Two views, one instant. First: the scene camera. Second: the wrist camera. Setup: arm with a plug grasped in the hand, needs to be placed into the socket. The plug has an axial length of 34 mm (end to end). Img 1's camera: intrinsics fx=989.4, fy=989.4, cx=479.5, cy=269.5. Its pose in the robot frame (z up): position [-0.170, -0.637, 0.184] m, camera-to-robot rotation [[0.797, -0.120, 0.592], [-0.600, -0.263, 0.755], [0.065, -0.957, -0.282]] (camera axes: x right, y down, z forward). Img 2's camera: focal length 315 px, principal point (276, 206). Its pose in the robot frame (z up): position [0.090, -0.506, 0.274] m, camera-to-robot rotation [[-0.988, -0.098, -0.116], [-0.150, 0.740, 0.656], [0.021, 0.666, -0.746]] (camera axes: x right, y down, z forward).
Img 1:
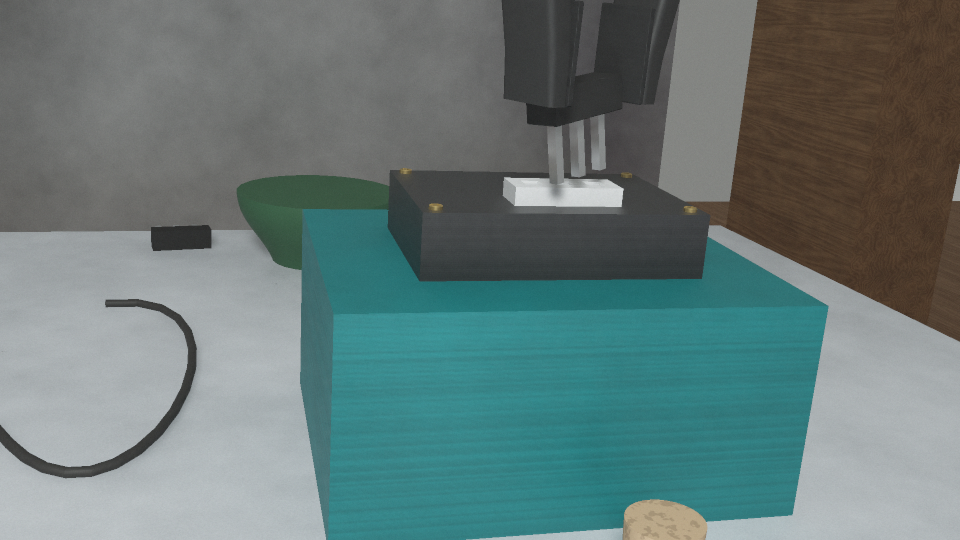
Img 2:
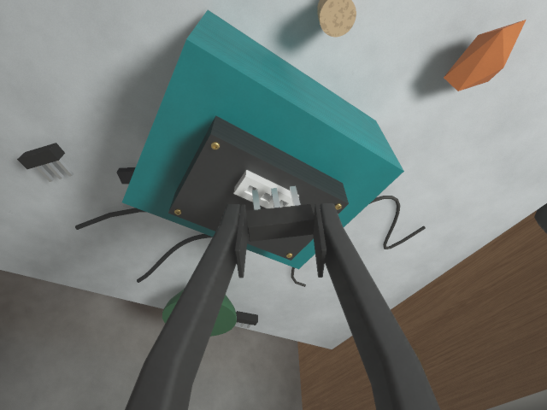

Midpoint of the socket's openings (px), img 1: (563, 183)
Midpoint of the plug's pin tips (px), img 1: (578, 175)
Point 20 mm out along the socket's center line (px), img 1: (568, 128)
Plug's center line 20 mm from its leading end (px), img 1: (576, 119)
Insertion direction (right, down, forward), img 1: [-0.06, 0.96, 0.28]
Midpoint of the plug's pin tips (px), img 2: (273, 190)
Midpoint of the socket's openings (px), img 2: (266, 197)
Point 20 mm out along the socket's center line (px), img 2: (266, 218)
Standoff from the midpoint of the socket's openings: 5.0 mm
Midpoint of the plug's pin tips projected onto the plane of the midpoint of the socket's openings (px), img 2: (273, 185)
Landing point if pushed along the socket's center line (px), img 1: (577, 189)
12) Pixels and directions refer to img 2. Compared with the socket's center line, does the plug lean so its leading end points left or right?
Left
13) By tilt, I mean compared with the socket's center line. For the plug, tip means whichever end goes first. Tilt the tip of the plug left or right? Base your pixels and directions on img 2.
Right
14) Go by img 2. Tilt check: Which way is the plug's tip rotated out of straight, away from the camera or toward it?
The tip is rotated 4° toward the camera.
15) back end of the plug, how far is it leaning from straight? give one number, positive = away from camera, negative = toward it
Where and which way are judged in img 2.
+4°
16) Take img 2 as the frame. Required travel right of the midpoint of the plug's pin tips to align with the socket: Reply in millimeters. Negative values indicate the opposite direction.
-4.5
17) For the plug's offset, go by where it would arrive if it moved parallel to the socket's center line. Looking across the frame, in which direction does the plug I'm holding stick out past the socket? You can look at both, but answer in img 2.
To the right.
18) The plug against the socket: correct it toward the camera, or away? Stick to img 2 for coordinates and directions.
away
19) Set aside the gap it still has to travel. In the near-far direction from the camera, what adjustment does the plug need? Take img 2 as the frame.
Move it farther from the camera.
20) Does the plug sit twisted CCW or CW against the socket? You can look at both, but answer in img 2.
It sits twisted 33° CCW.
